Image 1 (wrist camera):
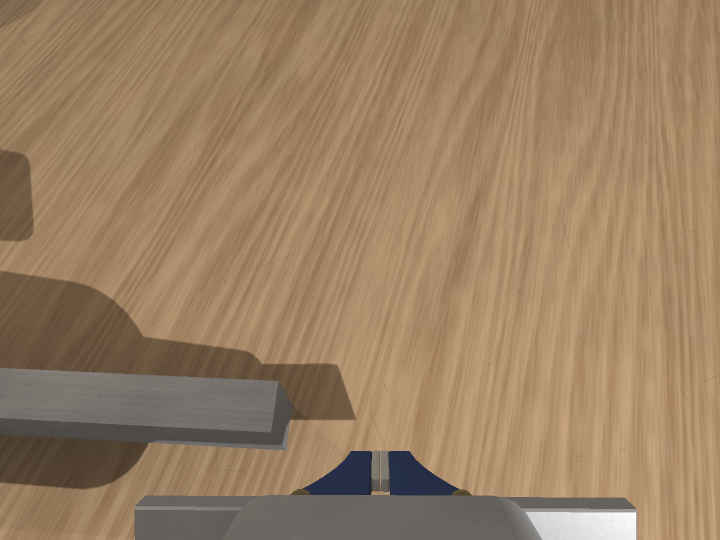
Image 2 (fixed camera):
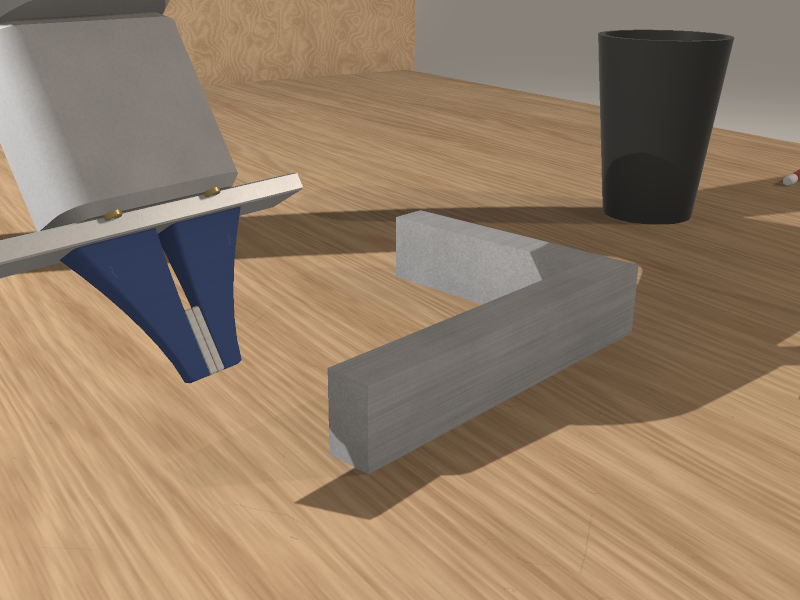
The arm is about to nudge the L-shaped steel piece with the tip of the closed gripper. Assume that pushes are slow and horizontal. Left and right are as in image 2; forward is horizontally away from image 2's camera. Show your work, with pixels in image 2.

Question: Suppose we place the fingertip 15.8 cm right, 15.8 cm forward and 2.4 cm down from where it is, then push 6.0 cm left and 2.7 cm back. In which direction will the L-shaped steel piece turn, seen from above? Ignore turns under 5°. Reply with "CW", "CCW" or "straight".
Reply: Center of mass: (497, 311)
Path: (626, 275) to (502, 294)
Looking along the push, its line passes 1.5 cm right of the center of mass.
Pushing on the right turns it counterclockwise.
Answer: CCW
